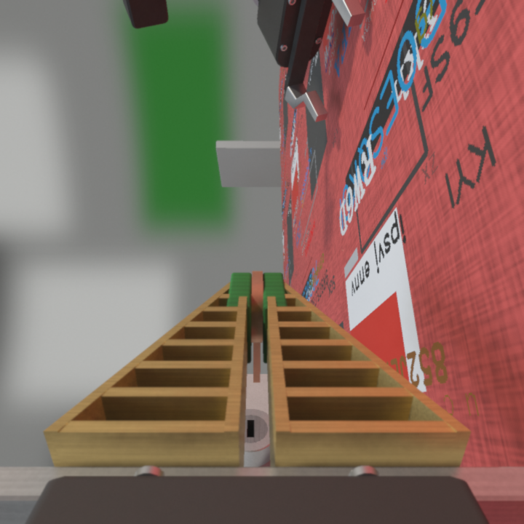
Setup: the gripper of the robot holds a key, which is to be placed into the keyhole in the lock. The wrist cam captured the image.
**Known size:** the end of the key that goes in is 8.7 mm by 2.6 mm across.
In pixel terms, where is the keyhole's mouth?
[250, 428]
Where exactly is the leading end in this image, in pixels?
[256, 380]
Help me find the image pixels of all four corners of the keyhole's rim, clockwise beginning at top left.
[247, 419], [254, 419], [254, 437], [246, 437]
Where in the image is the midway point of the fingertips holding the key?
[257, 298]
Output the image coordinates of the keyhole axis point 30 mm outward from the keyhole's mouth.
[250, 372]
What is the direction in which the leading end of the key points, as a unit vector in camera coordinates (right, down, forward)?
[-0.01, 0.91, 0.41]
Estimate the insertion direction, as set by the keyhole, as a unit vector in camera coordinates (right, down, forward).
[0.00, 0.91, 0.41]
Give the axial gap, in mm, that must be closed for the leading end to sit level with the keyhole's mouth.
30.7 mm
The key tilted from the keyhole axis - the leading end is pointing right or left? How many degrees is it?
0°
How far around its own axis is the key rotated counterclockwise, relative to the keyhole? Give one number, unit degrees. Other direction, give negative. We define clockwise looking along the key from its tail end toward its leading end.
0
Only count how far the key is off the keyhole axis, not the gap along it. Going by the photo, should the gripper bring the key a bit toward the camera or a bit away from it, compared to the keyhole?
A bit away from the camera, 5.2 mm.
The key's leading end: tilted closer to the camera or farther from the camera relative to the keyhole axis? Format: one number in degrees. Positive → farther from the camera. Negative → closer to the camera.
0
